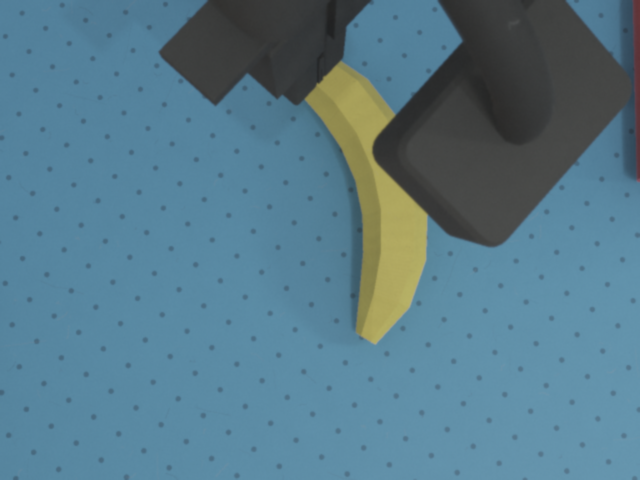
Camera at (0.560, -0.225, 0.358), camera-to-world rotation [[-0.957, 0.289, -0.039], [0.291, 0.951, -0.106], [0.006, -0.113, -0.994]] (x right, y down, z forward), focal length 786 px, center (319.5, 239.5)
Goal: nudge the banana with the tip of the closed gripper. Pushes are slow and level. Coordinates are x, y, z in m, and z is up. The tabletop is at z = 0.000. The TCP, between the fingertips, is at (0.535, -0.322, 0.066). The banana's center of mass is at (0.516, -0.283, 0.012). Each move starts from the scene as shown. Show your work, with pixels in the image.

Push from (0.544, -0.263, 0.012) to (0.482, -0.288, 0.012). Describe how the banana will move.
Center of mass: (370, 176)
Path: (325, 236) to (439, 144)
Looking along the push, its line passes 0.008 m right of the center of mass.
Pushing on the right turns it counterclockwise.
Answer: It slides, and turns counterclockwise by about 45° (seen from above).

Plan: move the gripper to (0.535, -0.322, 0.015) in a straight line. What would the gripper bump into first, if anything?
Path of the gripper's tip: (305, 67) to (306, 105)
Height above the table: 0.066 m to 0.015 m
After 0.043 m, a finger hits the banana at (330, 98).
Answer: The banana
